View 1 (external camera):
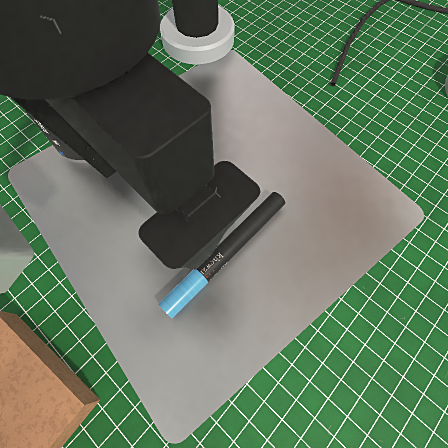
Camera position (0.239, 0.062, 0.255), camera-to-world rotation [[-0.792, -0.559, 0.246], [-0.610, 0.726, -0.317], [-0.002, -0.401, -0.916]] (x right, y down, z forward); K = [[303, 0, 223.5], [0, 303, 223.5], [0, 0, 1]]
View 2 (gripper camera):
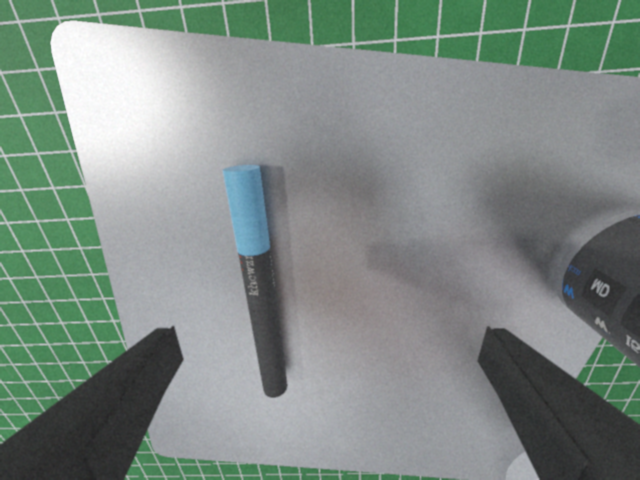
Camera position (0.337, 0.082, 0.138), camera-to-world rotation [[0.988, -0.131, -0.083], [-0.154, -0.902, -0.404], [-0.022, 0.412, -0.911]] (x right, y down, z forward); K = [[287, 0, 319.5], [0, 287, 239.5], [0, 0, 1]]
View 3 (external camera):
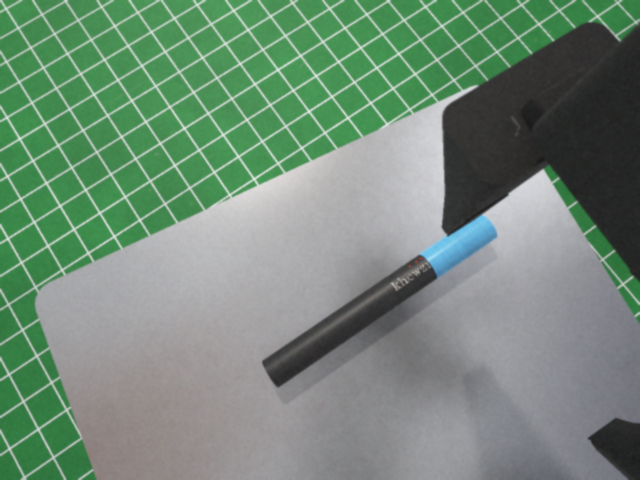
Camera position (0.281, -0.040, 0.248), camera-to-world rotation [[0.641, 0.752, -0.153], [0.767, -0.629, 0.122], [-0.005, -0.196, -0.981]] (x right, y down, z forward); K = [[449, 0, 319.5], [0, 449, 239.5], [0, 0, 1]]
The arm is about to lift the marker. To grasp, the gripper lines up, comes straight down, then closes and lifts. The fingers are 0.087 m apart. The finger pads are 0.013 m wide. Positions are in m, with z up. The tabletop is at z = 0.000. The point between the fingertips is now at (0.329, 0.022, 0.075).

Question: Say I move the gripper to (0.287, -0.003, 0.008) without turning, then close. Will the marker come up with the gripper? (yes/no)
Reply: yes

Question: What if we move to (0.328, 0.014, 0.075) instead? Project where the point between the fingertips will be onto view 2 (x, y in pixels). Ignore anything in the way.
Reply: (328, 362)

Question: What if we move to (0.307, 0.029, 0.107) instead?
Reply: (205, 456)

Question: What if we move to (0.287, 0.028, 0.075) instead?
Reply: (184, 341)
